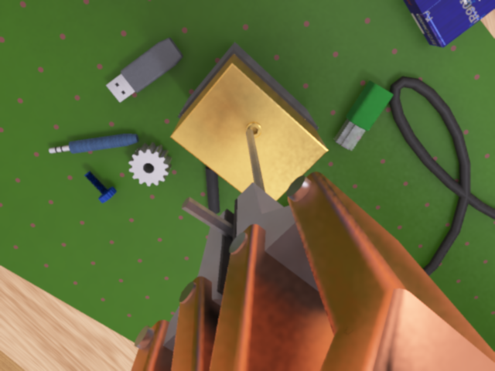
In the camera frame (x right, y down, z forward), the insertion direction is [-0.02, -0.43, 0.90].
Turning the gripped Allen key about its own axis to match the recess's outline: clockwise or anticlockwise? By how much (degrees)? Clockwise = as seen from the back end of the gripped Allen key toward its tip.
Unclear from this view: probably between 22 deg clockwise and 11 deg anticlockwise. A closer look or another angle would help.
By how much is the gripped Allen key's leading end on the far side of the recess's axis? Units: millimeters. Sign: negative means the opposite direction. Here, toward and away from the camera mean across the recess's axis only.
-0.5
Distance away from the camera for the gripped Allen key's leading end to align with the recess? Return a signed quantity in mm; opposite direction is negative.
0.5
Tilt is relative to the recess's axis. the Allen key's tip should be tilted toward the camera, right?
no
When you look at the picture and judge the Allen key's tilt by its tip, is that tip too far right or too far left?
The tip is too far left.
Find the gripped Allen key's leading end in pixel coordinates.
(249, 131)
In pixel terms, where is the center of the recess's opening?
(253, 130)
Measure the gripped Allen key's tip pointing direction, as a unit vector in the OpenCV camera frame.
[-0.08, -0.54, 0.84]
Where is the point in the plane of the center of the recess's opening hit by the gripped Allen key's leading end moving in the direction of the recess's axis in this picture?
(249, 130)
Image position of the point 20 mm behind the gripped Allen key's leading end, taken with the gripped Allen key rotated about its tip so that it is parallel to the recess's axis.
(250, 147)
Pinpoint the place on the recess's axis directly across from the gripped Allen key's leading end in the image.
(253, 132)
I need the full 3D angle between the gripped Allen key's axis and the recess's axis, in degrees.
8
